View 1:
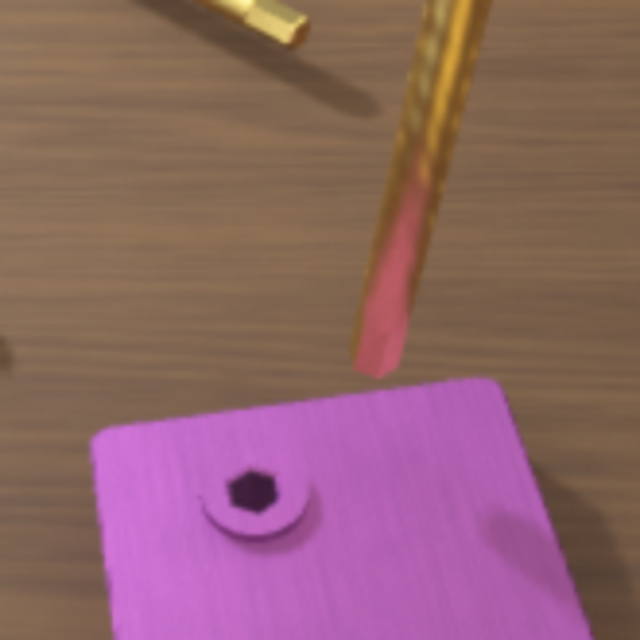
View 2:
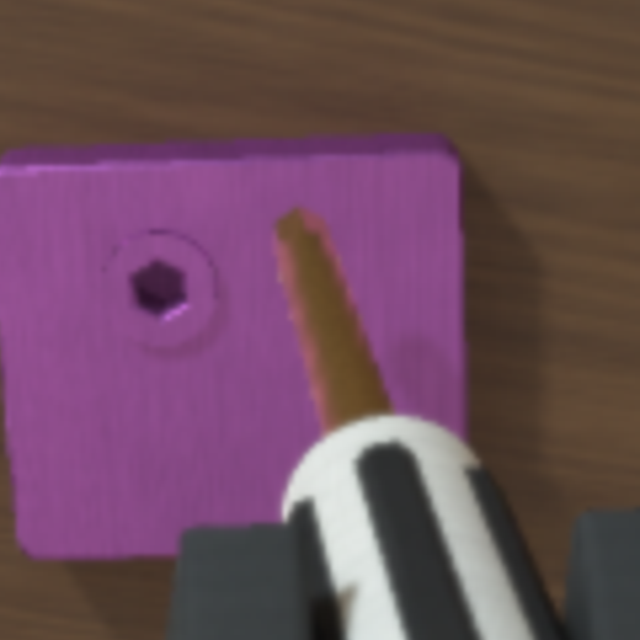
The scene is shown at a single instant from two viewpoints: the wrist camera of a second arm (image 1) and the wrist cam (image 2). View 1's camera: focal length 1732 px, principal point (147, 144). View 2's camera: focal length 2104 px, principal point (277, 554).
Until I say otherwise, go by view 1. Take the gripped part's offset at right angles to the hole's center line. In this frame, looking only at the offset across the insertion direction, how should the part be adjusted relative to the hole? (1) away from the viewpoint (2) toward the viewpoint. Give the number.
2
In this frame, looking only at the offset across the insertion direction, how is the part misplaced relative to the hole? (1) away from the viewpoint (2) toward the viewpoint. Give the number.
1
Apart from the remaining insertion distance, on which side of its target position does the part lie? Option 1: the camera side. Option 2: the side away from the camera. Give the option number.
2
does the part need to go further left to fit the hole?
yes
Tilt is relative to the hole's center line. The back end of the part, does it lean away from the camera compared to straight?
No
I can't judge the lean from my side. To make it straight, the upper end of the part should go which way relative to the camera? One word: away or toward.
away
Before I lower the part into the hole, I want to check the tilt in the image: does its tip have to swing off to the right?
Yes
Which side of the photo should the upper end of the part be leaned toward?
The left.
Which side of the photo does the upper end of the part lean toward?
The right.
